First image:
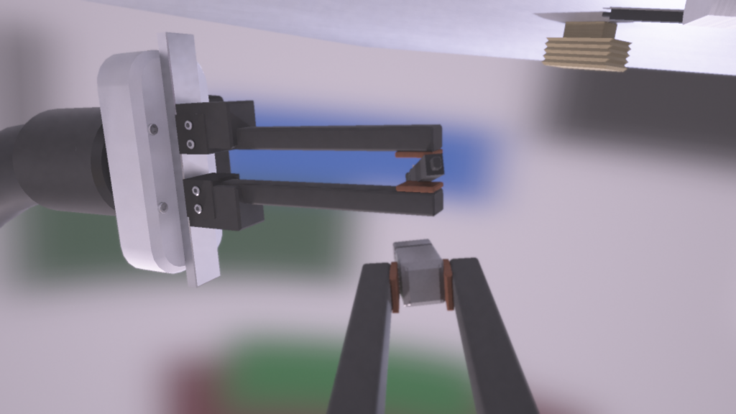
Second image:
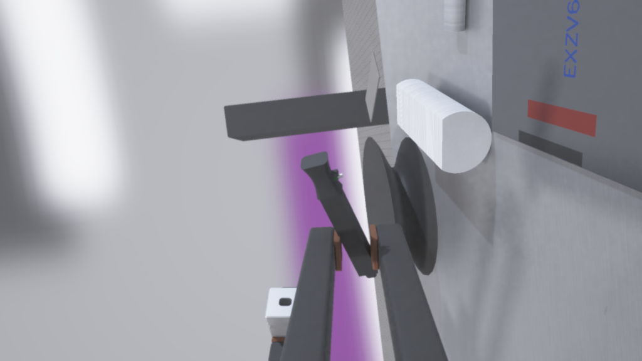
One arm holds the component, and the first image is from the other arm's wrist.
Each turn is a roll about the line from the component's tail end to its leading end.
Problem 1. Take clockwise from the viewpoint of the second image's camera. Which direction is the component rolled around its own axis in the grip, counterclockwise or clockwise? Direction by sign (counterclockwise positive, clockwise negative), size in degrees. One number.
-2
